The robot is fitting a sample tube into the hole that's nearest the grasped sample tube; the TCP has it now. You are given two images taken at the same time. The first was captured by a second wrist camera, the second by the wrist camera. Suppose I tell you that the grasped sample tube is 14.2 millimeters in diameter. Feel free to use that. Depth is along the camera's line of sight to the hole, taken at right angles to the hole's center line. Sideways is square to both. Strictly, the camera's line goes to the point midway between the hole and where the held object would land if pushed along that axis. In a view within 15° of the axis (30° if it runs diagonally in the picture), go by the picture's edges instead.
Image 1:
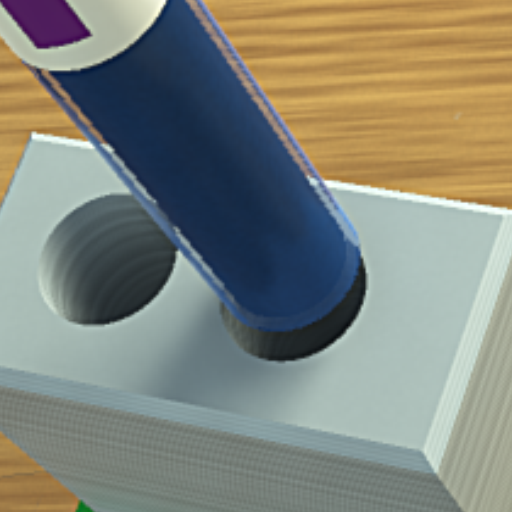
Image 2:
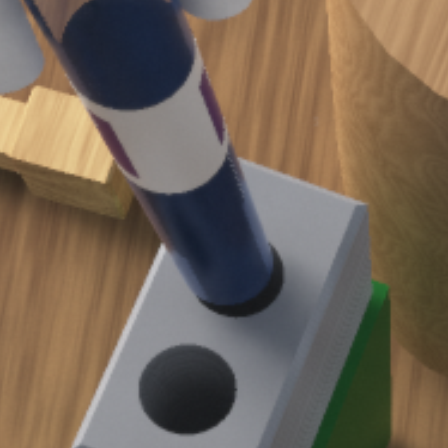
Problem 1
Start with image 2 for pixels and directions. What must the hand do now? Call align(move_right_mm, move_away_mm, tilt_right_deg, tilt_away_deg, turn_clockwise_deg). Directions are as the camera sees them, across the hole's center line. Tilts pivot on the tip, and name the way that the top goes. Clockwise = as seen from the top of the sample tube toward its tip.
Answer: align(0.9, -1.0, 3, 1, 0)
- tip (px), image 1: [293, 271]
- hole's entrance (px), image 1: [293, 292]
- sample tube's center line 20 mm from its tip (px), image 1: [203, 150]
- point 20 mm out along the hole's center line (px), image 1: [211, 181]
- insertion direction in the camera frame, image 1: [0.20, 0.35, 0.91]
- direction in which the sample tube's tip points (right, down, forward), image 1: [0.24, 0.38, 0.89]
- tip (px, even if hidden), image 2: [227, 264]
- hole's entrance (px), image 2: [236, 273]
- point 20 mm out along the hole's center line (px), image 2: [219, 217]
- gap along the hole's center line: 2 mm
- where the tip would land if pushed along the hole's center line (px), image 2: [229, 269]
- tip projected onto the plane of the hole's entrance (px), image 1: [300, 280]
